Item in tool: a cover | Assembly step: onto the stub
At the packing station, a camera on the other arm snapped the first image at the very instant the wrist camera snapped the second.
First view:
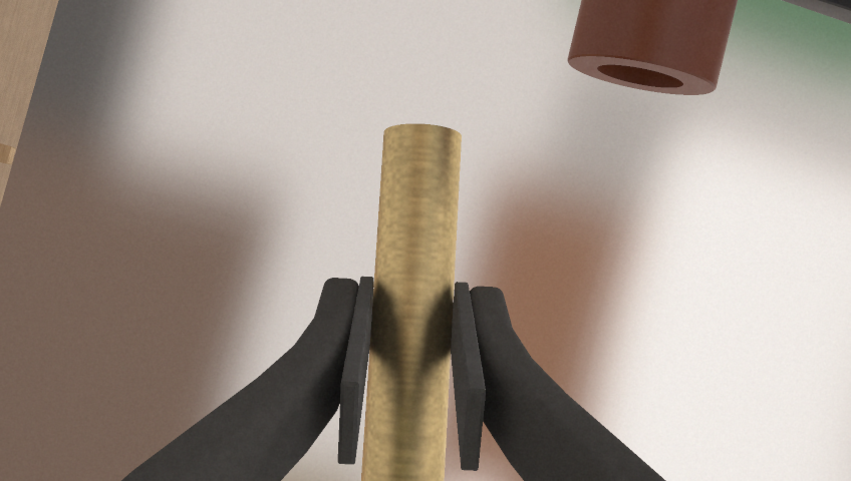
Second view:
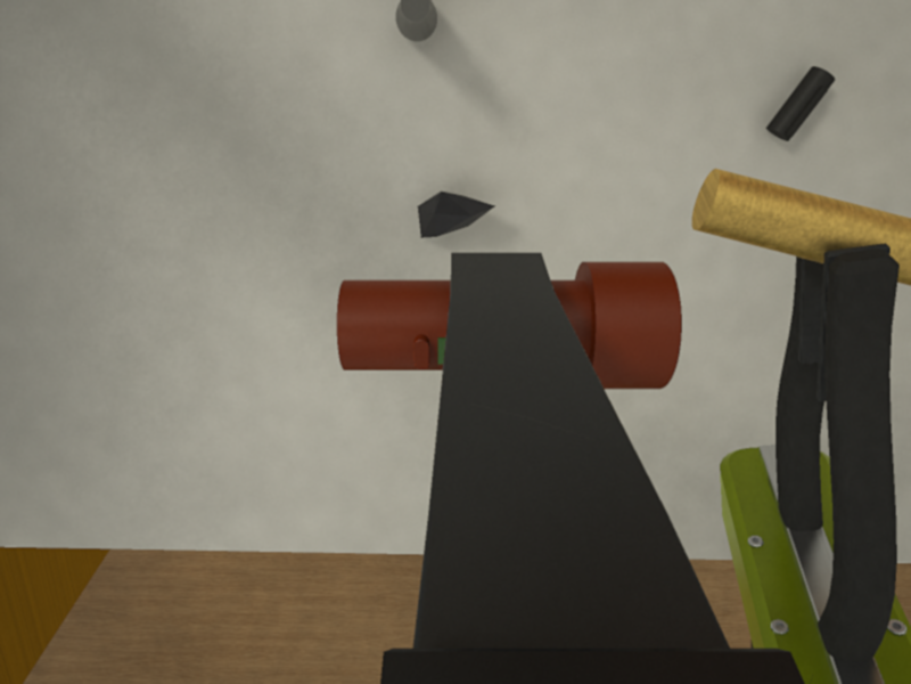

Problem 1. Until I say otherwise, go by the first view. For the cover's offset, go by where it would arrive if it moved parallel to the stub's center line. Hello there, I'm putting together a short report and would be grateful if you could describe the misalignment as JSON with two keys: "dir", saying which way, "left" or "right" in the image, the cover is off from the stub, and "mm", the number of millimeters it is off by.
{"dir": "right", "mm": 38.6}
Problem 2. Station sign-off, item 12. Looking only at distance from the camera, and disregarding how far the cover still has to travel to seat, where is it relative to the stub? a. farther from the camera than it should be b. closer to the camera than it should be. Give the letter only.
b
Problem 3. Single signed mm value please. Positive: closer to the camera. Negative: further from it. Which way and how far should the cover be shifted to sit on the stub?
-10.2
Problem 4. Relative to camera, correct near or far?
Far
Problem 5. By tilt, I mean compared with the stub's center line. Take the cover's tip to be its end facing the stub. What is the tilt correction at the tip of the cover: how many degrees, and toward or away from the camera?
10° toward the camera
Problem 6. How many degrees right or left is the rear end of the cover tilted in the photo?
11° right.
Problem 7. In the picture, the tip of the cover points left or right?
left
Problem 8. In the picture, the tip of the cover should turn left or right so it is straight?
right
